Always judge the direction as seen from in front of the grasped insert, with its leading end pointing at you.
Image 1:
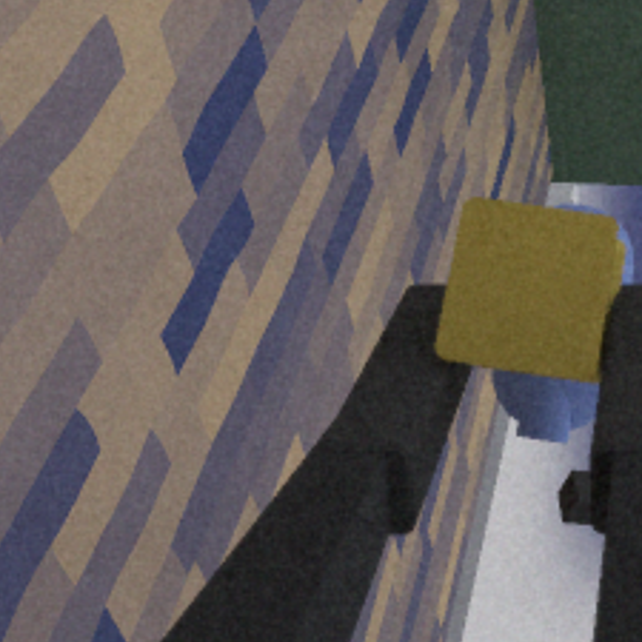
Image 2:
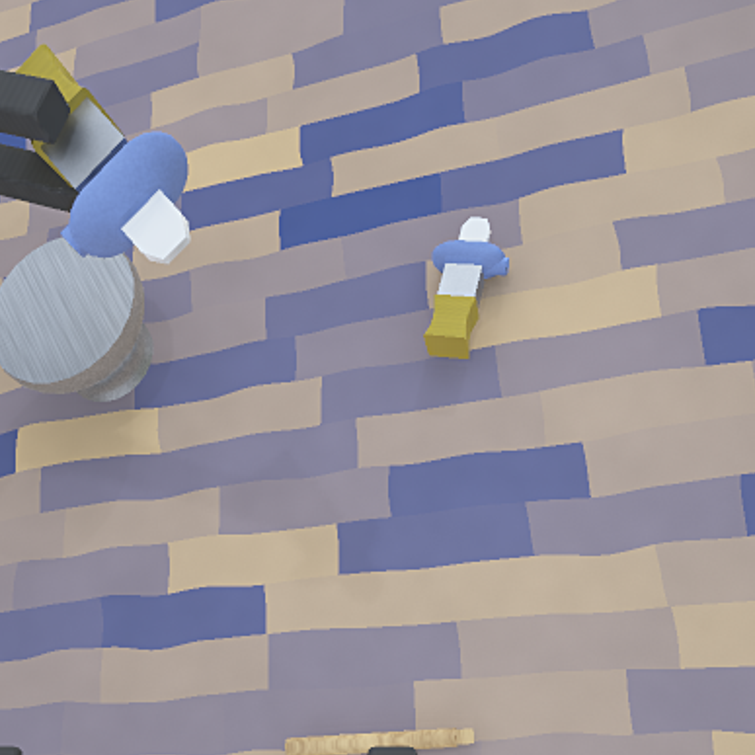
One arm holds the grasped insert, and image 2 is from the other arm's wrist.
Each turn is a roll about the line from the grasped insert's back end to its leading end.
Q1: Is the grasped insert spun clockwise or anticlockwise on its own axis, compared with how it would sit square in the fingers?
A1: anticlockwise
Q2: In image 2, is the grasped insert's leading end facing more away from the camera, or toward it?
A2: toward
